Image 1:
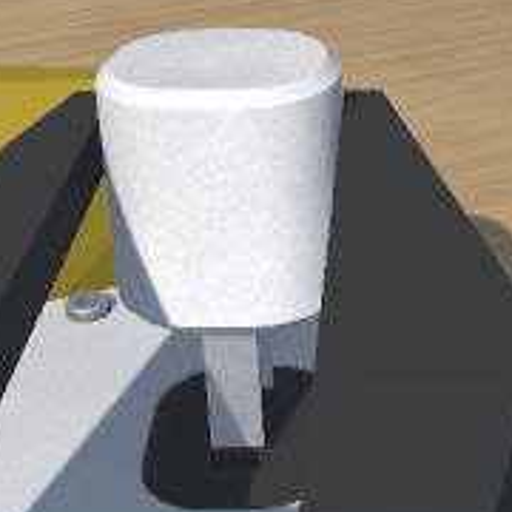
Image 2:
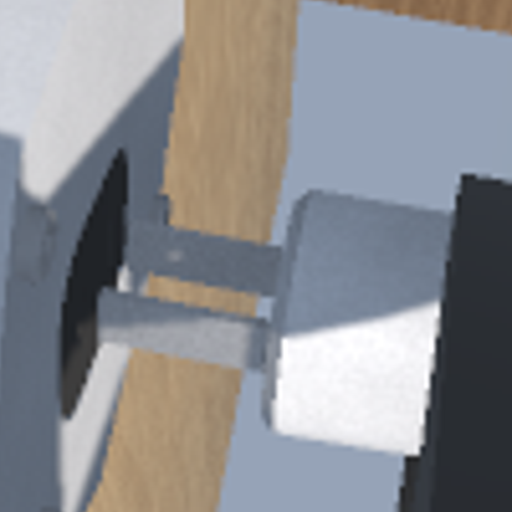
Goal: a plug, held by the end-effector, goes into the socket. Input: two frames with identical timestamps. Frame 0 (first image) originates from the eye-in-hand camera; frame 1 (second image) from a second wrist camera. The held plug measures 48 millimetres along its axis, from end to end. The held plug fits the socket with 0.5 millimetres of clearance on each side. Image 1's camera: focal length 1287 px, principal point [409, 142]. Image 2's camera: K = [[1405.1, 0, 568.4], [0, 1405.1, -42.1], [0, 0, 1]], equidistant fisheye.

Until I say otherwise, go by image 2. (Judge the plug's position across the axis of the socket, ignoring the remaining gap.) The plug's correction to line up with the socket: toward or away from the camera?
Toward
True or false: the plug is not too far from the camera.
False
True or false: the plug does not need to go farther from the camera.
True
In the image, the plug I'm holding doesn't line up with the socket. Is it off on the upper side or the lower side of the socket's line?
upper
